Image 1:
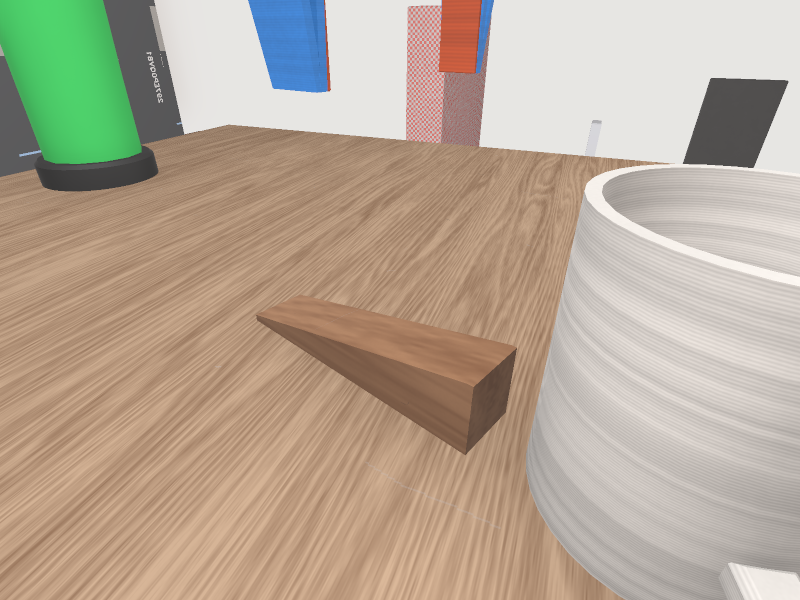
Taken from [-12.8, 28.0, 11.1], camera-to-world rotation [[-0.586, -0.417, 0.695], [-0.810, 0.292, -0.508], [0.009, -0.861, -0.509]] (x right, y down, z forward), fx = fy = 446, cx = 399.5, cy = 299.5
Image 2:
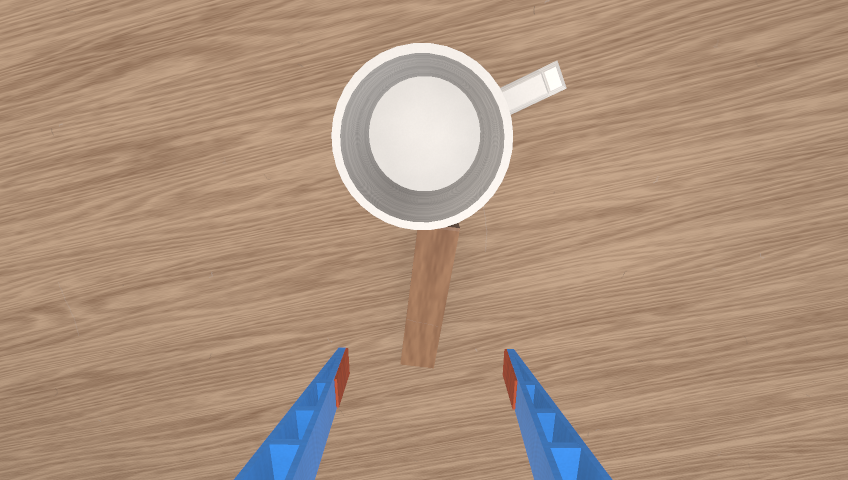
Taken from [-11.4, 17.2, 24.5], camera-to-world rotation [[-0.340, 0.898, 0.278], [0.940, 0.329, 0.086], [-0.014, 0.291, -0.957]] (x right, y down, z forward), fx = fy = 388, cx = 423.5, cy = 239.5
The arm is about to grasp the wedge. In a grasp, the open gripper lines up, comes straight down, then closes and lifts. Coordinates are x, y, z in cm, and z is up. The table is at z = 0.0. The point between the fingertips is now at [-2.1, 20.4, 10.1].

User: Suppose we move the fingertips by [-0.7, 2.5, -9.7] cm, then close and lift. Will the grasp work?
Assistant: No

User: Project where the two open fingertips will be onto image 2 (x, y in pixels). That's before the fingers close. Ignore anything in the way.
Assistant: [417, 277] and [515, 278]

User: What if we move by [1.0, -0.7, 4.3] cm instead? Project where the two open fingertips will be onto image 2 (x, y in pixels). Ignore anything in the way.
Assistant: [293, 456] and [495, 459]
